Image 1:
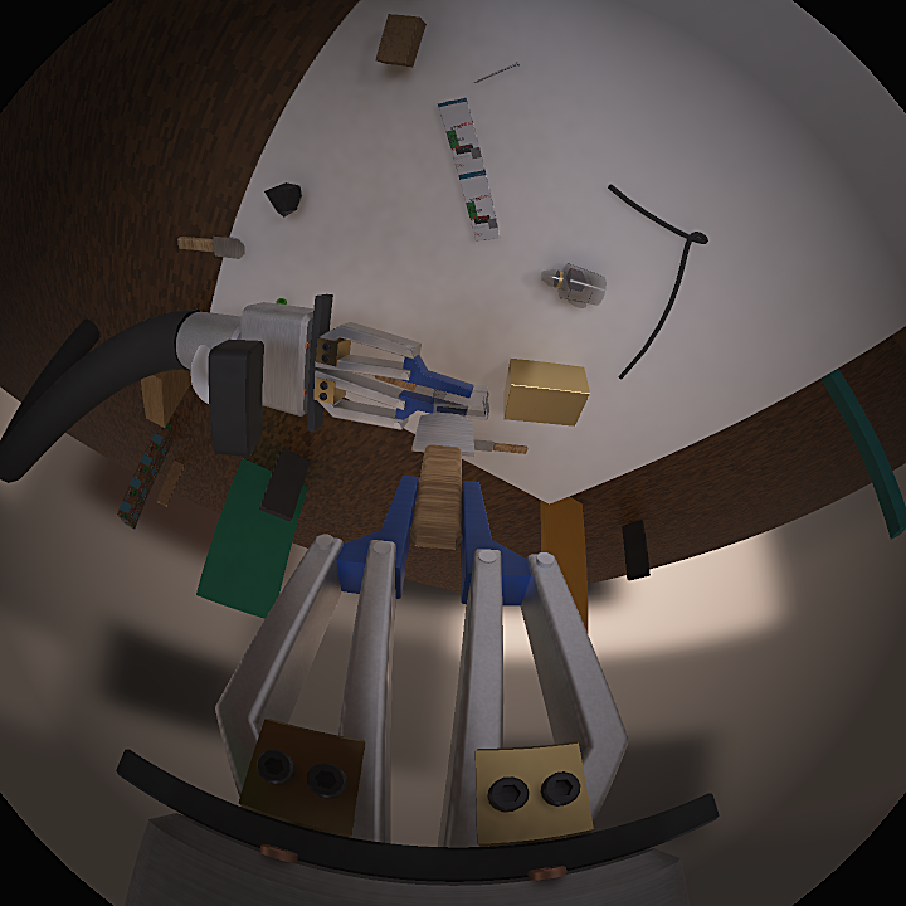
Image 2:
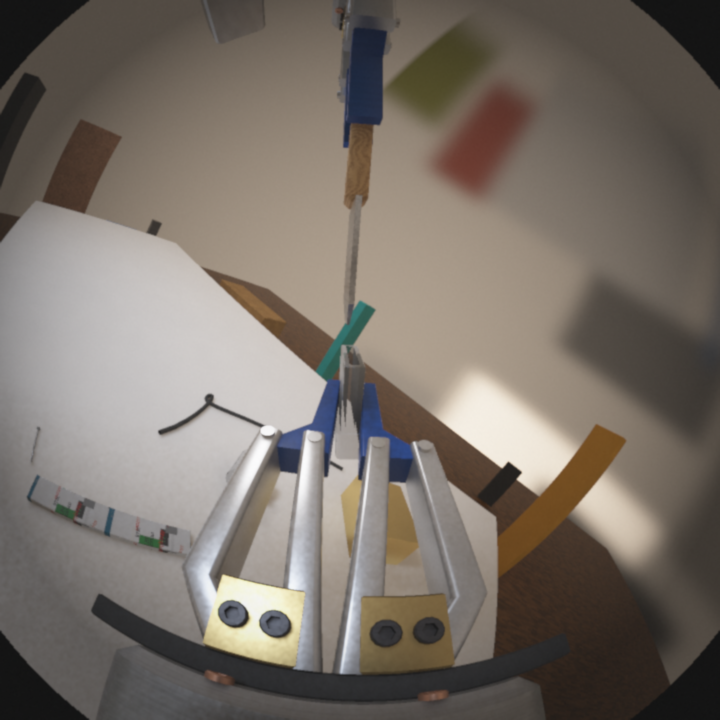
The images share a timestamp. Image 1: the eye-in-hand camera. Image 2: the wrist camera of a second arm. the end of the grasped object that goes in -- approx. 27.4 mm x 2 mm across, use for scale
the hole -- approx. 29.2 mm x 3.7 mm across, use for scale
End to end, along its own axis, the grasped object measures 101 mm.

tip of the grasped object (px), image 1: (446, 414)
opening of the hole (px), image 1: (461, 411)
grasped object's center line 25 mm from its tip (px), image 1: (444, 433)
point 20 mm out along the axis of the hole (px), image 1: (461, 425)
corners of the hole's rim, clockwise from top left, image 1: (436, 406), (486, 411), (485, 417), (436, 411)
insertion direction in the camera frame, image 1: [0.02, -0.49, 0.87]
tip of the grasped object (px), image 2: (346, 322)
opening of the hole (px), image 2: (352, 354)
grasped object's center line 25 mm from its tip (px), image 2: (351, 254)
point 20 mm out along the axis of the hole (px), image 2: (355, 305)
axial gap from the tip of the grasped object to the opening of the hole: 14 mm
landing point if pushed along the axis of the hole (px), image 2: (344, 359)
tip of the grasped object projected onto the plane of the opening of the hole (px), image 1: (447, 404)
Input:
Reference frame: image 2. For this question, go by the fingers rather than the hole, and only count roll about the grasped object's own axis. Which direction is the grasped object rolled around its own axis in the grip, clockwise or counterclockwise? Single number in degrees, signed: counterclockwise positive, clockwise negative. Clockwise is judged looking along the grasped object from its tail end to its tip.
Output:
0
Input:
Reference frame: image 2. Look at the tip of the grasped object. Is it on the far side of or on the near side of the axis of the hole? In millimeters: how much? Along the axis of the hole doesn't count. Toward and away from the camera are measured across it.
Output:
near side, 9 mm
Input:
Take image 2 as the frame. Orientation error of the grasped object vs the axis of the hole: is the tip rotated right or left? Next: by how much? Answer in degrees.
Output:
right, 1 degree
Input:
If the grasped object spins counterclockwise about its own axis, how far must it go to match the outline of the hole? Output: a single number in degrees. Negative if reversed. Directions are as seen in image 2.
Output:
-1
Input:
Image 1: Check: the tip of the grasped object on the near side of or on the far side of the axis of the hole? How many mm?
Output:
near side, 4 mm
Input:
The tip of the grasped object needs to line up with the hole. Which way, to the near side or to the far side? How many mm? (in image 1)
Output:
far side, 4 mm
